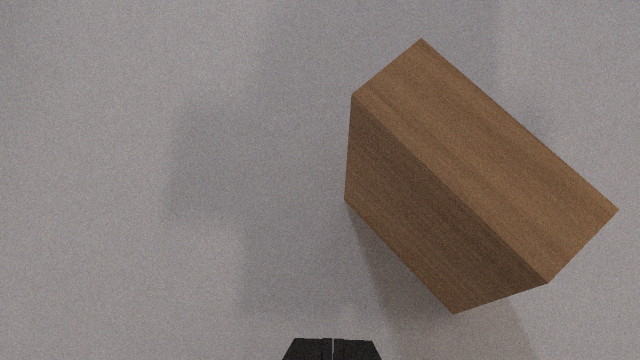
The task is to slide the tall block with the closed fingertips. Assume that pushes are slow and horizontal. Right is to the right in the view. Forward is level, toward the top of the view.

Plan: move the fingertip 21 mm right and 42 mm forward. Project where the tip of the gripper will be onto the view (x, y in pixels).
[408, 189]

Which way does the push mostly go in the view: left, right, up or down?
up

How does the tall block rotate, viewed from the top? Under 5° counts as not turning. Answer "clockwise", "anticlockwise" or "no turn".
clockwise

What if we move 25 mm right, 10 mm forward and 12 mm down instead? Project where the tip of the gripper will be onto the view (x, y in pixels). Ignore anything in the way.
[424, 317]

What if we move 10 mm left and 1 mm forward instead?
[291, 350]
